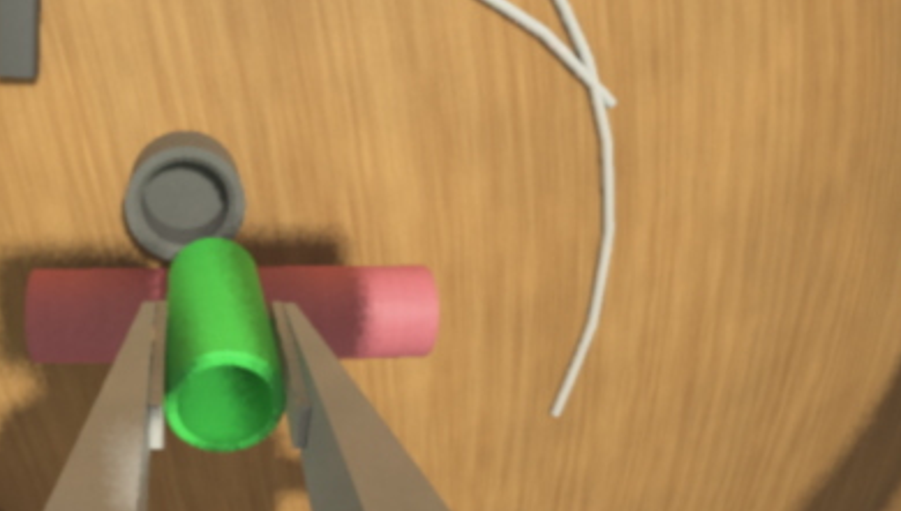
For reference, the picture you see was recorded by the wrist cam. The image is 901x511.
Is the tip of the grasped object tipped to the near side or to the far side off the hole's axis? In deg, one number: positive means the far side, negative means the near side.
0
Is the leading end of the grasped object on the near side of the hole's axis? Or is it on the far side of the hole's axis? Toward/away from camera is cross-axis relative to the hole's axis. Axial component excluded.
far side
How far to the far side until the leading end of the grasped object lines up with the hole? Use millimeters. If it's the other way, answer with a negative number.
-14.8
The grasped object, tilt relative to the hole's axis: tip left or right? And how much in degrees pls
0°
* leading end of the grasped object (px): (213, 279)
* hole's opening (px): (185, 205)
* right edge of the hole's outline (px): (229, 202)
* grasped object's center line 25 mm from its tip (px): (218, 331)
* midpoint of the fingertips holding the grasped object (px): (218, 318)
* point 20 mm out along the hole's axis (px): (186, 235)
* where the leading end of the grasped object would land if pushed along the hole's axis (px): (211, 262)
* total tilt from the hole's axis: 0°
